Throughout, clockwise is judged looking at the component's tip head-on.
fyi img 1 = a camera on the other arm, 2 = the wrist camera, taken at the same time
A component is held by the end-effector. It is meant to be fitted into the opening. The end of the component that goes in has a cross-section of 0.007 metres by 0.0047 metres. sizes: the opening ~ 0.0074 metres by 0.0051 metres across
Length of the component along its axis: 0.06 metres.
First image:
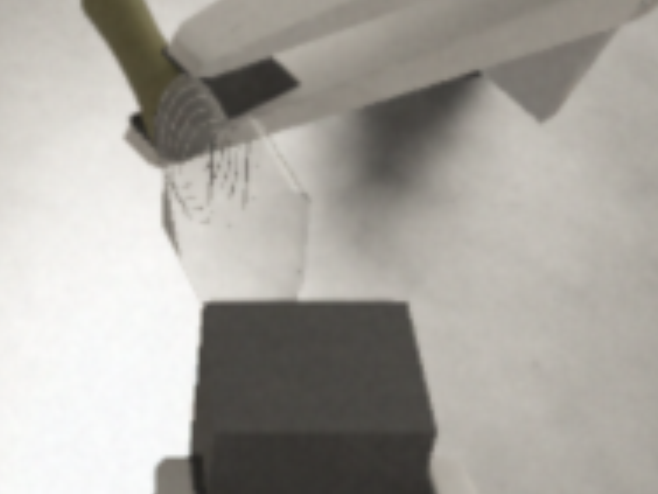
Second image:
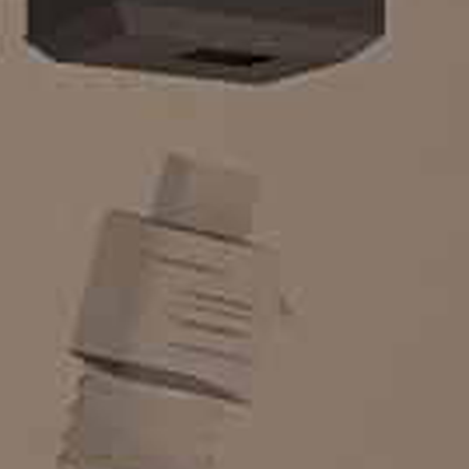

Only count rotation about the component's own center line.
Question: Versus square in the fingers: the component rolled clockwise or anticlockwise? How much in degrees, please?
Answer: anticlockwise, 17°
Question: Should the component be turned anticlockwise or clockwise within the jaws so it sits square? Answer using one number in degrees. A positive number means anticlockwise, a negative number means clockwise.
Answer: -17
